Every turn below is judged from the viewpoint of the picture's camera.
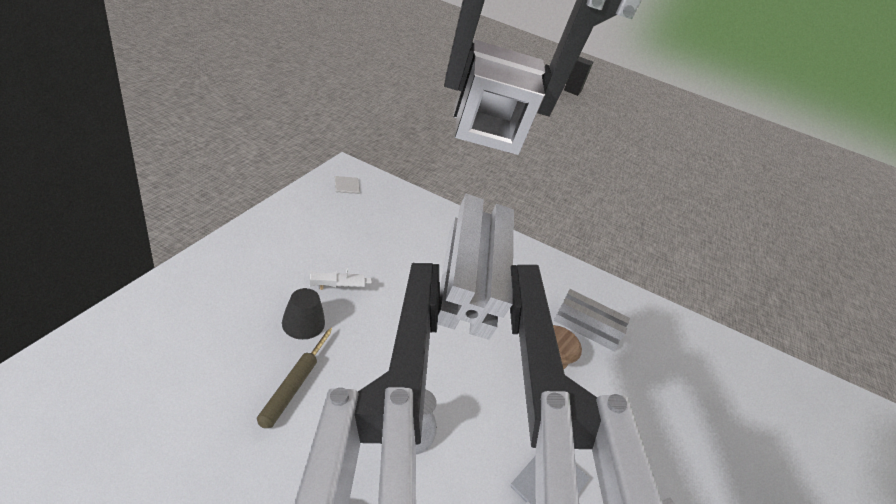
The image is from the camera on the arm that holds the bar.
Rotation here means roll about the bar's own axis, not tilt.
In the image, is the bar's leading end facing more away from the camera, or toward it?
away
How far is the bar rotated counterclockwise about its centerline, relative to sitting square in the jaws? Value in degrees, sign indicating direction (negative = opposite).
-18.8
